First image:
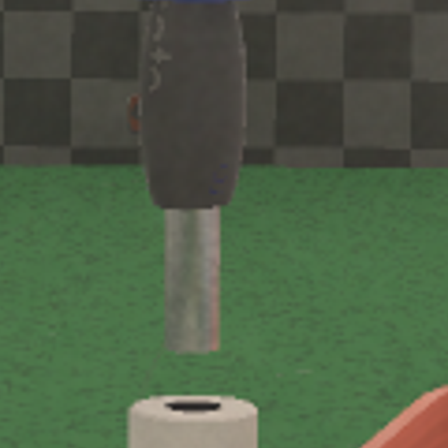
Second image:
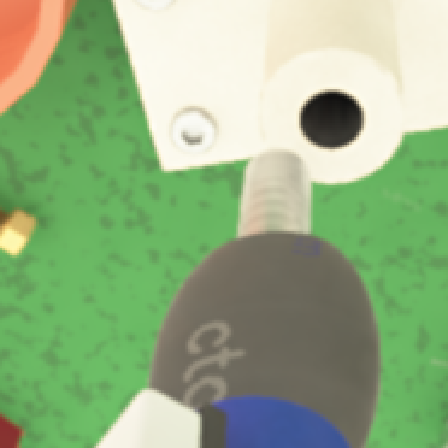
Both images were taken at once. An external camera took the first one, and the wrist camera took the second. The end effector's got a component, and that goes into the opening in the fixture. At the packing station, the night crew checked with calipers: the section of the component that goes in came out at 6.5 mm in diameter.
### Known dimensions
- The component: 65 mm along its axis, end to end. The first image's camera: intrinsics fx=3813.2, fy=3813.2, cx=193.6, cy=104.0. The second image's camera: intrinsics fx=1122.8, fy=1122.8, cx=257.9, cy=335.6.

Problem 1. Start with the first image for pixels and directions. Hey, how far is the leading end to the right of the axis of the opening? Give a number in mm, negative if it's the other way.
-0.4
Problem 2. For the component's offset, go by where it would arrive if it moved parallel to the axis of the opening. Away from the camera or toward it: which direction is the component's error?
Away from the camera.
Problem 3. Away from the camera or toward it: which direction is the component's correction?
Toward the camera.
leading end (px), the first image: (190,348)
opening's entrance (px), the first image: (193,406)
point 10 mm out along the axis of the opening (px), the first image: (194,321)
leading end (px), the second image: (278,175)
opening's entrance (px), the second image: (331,120)
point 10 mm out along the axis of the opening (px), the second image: (331,168)
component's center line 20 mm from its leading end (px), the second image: (269,293)
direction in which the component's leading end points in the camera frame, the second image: [0.05, -0.61, 0.79]
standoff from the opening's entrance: 5.7 mm
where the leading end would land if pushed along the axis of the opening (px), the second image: (280,148)
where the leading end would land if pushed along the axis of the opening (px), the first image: (190,396)
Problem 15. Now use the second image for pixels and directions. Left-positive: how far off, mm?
5.1 mm
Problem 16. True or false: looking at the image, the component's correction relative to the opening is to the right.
True
